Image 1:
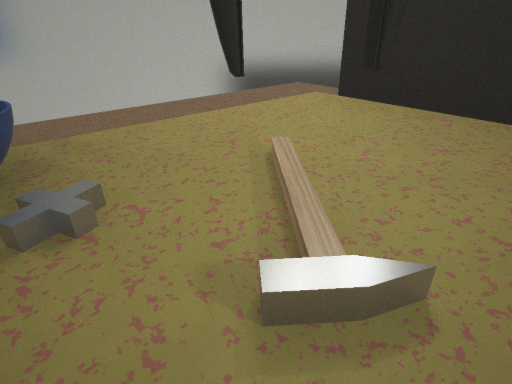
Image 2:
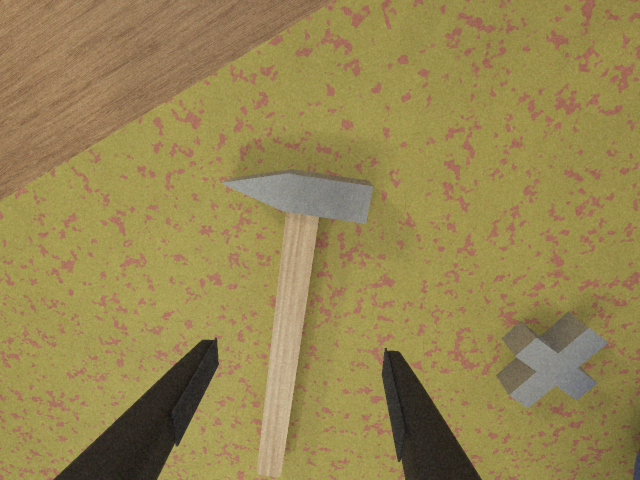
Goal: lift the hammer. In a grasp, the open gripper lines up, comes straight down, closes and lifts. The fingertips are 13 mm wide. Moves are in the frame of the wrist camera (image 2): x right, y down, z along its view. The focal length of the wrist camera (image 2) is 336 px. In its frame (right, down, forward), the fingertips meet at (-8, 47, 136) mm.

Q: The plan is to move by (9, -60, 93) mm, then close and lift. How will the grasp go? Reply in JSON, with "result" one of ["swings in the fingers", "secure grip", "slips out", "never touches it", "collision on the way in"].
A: {"result": "secure grip"}
